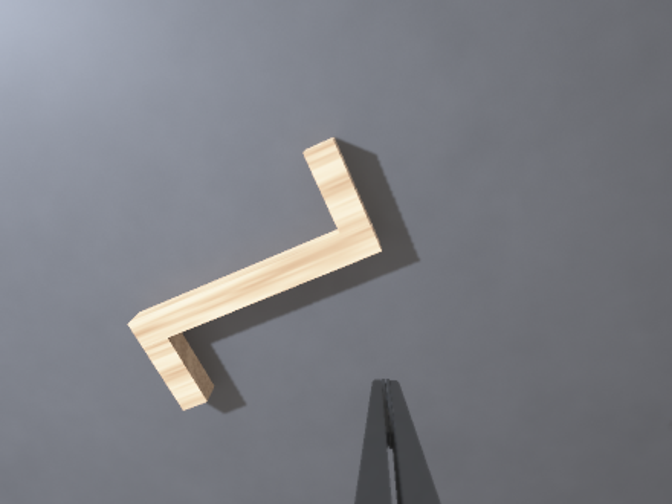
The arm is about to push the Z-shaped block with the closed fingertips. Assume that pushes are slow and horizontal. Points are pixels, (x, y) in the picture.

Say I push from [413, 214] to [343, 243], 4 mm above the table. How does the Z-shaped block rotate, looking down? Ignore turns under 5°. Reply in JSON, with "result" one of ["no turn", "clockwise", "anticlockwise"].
{"result": "no turn"}
